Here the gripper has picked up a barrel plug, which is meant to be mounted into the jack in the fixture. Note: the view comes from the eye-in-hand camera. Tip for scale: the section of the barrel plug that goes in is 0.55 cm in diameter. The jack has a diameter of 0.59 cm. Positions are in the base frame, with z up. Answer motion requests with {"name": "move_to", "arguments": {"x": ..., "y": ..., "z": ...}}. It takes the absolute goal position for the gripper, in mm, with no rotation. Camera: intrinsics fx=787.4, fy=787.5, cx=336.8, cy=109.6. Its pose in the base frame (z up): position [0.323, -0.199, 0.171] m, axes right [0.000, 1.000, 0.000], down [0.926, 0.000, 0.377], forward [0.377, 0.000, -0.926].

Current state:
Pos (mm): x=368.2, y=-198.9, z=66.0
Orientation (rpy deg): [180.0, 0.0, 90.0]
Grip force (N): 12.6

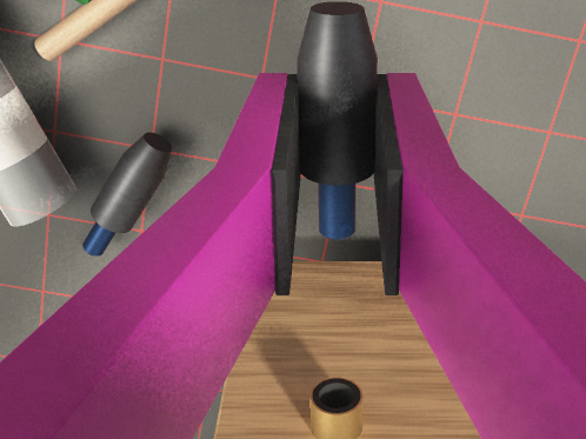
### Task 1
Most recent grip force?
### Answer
12.6 N
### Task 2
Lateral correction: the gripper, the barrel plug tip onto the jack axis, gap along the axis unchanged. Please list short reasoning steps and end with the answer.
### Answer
Now at x=368.2, y=-198.9, z=66.0
Move by x=0.0, y=-0.1, z=-0.1
x: 368.2 + 0.0 = 368.2
y: -198.9 - 0.1 = -199.0
z: 66.0 - 0.1 = 65.9
Answer: {"name": "move_to", "arguments": {"x": 368.2, "y": -199.0, "z": 65.9}}
